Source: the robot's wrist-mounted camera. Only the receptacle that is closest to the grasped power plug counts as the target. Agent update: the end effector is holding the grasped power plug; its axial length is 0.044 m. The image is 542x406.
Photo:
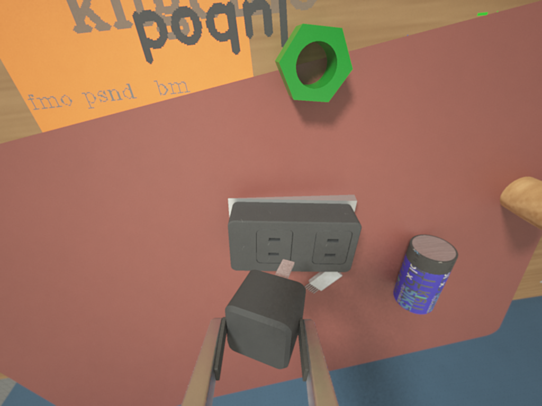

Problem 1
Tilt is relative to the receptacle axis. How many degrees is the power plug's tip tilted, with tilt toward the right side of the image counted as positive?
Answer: 21°
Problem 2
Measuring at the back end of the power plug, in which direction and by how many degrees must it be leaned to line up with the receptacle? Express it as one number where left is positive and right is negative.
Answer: -21°
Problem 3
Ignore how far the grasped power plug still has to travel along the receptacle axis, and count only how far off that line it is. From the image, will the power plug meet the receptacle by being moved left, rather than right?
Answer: Yes
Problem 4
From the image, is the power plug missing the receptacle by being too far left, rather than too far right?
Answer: No
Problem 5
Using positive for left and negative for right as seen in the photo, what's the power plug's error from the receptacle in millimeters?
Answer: -7.6 mm
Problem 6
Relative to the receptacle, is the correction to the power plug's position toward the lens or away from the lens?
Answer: Away from the lens
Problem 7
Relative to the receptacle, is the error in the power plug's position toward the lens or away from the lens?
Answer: Toward the lens
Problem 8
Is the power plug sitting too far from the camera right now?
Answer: No
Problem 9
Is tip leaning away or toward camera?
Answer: away
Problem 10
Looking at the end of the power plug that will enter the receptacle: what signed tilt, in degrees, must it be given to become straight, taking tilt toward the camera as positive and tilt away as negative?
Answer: 7°
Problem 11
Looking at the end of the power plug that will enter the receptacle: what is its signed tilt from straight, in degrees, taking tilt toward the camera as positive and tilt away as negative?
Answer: -7°
